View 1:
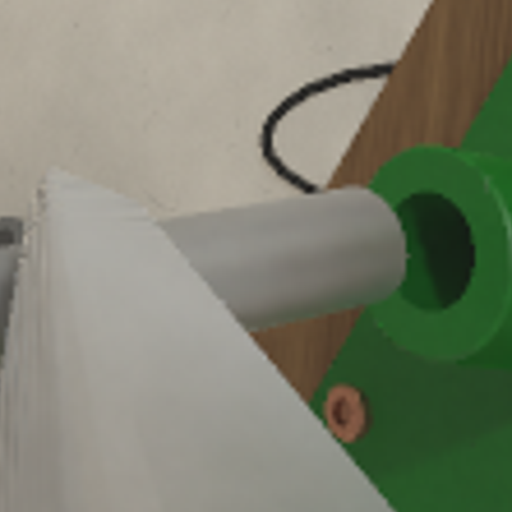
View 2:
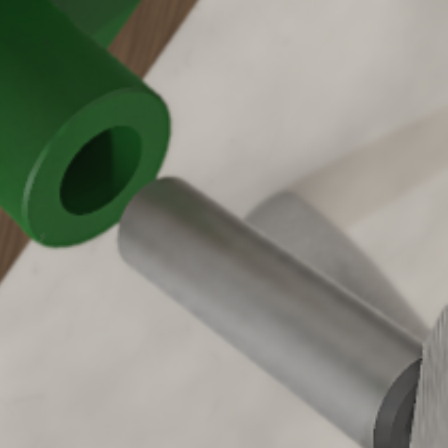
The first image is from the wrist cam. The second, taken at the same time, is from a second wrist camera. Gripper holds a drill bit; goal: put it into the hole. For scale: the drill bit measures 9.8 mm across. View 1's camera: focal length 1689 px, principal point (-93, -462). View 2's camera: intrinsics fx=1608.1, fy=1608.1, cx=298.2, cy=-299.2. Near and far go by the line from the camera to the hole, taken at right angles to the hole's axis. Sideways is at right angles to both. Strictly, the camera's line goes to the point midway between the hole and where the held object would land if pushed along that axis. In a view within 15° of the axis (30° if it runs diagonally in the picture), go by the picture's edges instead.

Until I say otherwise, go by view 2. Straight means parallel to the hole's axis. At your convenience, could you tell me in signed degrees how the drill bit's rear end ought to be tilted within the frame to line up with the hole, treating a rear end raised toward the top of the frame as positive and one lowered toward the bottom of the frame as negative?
-5°
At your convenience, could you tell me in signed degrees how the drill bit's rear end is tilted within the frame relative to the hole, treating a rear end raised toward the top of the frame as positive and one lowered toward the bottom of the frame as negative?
+5°
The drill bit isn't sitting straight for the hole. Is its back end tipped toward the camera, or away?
Toward
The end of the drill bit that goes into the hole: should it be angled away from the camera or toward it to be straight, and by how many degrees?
Toward the camera, 12°
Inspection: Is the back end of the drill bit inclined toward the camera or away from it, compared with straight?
The back end is inclined 12° toward the camera.
